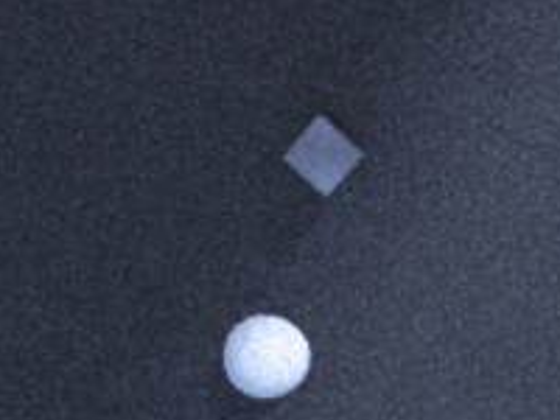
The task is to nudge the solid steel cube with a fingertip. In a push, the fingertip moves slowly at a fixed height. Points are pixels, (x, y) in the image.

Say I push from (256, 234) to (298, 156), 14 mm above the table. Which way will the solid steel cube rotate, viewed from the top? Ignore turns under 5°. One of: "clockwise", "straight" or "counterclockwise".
clockwise
